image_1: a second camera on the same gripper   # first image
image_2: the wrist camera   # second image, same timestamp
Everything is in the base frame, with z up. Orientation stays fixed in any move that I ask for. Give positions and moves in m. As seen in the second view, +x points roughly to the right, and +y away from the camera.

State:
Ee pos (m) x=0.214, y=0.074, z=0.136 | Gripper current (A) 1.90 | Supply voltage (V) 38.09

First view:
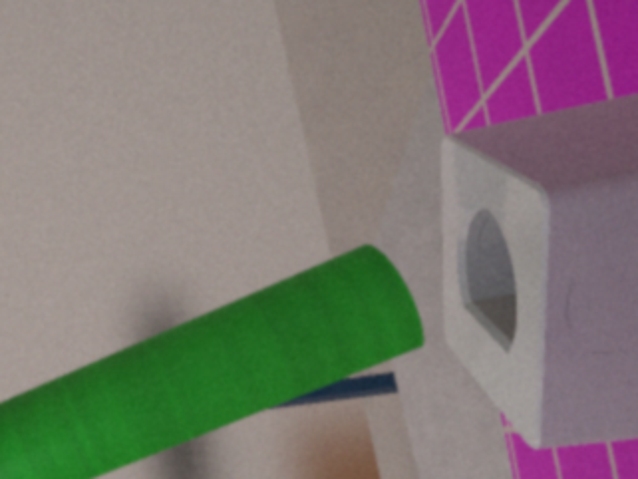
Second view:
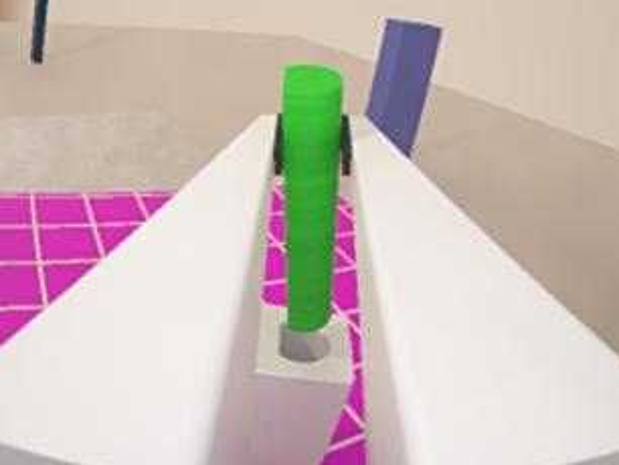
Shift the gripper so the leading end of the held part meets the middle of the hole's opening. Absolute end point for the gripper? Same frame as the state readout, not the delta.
x=0.215, y=0.073, z=0.125
